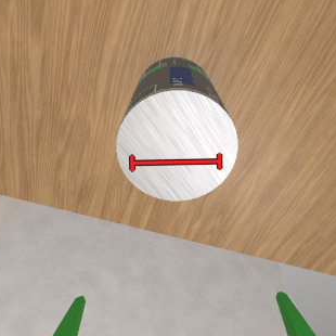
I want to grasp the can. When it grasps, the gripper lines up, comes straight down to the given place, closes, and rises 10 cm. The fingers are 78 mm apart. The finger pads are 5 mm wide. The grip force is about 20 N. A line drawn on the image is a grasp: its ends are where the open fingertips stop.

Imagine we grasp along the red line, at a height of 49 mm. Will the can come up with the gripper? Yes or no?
No
